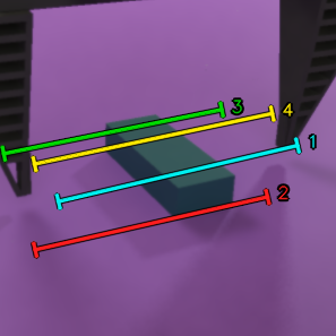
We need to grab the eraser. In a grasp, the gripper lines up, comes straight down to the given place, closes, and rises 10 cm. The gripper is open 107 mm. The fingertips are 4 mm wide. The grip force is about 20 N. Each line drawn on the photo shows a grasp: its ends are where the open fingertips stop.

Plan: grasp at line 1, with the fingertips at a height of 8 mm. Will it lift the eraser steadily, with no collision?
Yes.
